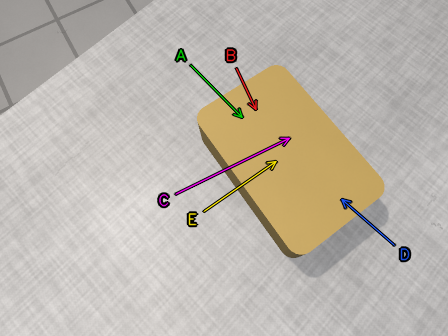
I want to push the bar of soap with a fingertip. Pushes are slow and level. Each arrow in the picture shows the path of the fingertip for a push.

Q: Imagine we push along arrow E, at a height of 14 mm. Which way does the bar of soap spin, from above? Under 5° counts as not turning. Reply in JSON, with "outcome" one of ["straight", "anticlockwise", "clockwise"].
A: {"outcome": "straight"}
